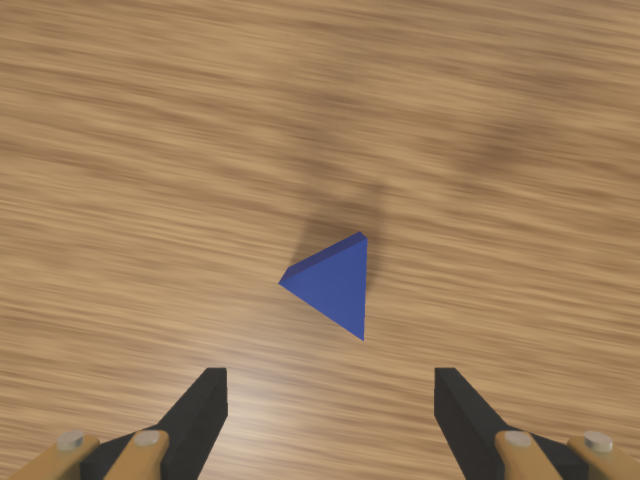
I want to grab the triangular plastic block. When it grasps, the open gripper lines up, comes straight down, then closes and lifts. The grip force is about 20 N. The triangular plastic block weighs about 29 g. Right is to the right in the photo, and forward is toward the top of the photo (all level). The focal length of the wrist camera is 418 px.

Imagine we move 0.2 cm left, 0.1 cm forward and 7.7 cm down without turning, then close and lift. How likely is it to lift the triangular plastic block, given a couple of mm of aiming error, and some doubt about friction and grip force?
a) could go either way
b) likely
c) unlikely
a

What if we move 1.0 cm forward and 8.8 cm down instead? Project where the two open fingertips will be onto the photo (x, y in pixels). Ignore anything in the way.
(269, 293) and (390, 292)

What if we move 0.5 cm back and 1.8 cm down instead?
(240, 383) and (420, 382)
